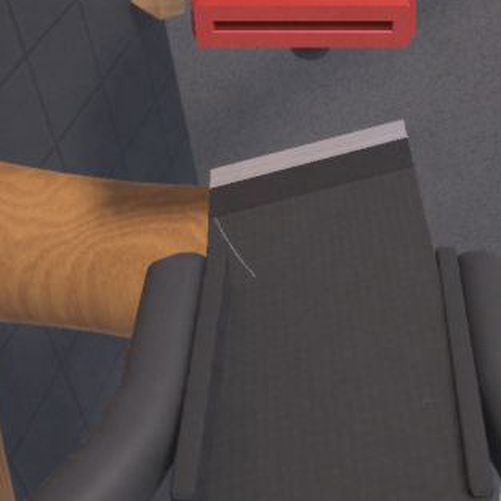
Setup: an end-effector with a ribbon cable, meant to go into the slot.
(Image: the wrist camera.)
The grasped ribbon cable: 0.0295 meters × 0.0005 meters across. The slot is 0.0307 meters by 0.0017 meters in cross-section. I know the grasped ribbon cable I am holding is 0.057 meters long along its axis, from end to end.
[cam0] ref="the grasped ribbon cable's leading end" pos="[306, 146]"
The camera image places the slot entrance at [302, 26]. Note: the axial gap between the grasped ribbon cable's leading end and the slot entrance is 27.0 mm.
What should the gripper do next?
Tilt the ribbon cable's tail end 5 degrees left and 9 degrees to the near side, pivoting on its tip. Turn it 16 degrees clockwise, as seen from its tail end. Shift the ribbon cable 0.002 m left and 0.007 m to the near side. Then guide it straight in.
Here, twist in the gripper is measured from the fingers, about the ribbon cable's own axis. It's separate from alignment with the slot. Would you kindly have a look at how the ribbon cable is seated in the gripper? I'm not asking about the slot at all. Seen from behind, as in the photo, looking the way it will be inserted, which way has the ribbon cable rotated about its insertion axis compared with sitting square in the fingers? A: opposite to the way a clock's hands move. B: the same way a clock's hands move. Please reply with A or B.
A
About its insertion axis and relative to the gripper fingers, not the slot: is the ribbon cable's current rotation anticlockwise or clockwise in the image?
anticlockwise
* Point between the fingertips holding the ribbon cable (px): [332, 266]
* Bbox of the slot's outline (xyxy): [212, 22, 391, 31]
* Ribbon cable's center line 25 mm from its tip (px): [317, 277]
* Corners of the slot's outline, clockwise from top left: [212, 22], [391, 22], [391, 31], [213, 31]
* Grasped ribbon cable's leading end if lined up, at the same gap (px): [296, 101]
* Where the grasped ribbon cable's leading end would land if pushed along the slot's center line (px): [310, 65]
